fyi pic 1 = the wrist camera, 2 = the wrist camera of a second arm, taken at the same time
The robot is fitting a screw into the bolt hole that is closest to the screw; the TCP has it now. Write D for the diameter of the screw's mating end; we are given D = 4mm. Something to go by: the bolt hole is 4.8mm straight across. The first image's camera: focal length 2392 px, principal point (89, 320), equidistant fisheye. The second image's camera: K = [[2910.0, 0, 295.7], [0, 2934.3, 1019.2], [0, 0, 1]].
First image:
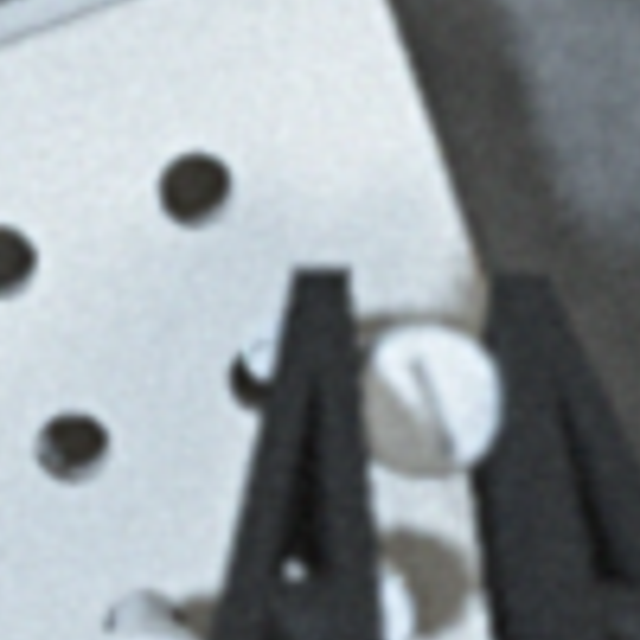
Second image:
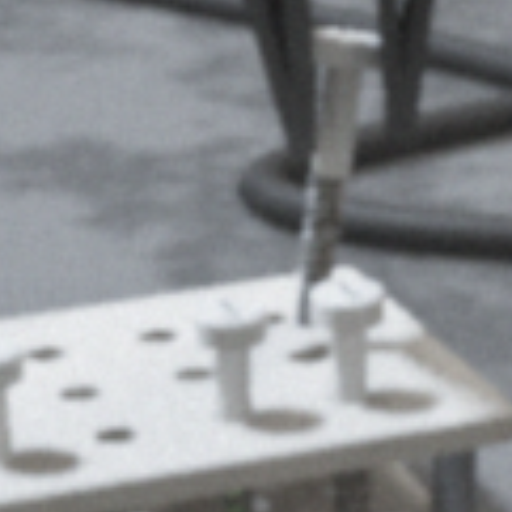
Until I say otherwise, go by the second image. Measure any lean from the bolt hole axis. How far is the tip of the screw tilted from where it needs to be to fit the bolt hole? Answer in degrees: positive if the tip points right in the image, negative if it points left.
-10°
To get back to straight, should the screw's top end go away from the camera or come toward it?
Toward
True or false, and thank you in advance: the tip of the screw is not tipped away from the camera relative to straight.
True
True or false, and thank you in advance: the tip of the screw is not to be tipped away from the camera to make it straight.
False
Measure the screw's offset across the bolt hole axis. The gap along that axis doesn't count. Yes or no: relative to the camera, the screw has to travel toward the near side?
Yes
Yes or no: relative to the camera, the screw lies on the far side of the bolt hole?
Yes
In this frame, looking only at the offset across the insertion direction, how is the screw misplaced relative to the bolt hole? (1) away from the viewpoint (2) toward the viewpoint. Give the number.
1
